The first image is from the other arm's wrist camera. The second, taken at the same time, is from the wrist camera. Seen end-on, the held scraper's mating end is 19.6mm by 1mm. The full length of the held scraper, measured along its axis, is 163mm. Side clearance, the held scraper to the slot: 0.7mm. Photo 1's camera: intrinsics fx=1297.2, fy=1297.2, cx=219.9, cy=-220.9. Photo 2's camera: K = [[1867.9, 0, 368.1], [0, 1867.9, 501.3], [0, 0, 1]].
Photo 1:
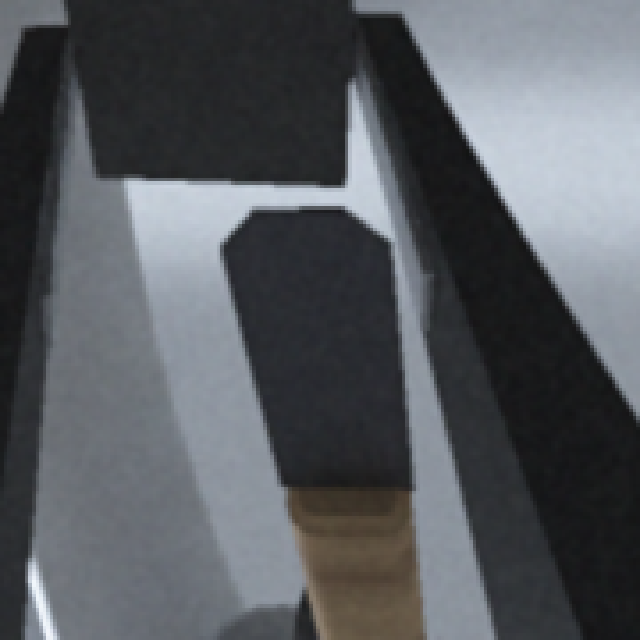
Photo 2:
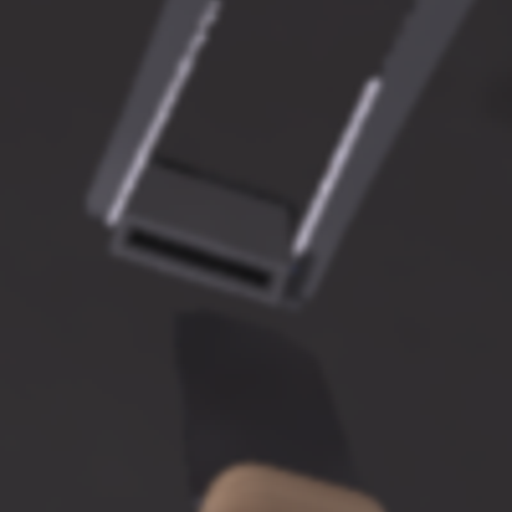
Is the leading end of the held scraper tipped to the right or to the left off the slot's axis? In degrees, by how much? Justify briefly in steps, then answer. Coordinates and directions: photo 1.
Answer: Leading end at (298, 209)
50 mm back along its center line: (334, 411)
If it were straight, that would be at (299, 416)
The difference has a component of 34.9 px to the right
At about 7.46 px/mm, that's 34.9 / 7.46 = 4.7 mm
Its back end leans asin(4.7 / 50) = 5° that way, so its leading end points to the left
So: 5° left
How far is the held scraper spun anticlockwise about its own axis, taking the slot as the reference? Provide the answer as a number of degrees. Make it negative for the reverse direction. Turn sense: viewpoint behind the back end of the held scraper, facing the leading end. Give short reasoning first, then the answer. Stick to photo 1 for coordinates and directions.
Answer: Across its leading end, its midline runs from (253, 209) to (344, 208)
Matched to the slot, that would run from (253, 209) to (344, 208)
So it's rolled about 0°
So: 0
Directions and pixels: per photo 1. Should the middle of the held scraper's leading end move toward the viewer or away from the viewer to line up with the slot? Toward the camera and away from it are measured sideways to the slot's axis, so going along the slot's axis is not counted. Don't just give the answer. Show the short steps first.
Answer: Leading end at (298, 209), slot at (222, 157)
Gap along the axis ≈ 14.4 mm
Pushed straight in, it lands at (298, 131)
Its miss has a component of 23.7 px away from the viewer
Scale that way ≈ 8.44 px/mm
Offset = 23.7 / 8.44 = 2.8 mm
So: Toward
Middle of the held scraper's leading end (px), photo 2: (241, 322)
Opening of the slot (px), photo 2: (199, 259)
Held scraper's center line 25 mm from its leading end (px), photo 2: (254, 377)
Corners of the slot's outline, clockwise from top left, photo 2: (130, 228), (272, 274), (267, 290), (125, 244)
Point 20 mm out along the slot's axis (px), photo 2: (193, 290)
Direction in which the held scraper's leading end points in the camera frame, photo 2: [-0.13, -0.36, 0.92]
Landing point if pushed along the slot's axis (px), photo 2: (243, 298)
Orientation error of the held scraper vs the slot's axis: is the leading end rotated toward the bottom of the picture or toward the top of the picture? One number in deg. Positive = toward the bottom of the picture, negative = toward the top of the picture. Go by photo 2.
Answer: -3
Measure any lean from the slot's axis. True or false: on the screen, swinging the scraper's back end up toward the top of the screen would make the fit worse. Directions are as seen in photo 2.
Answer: False
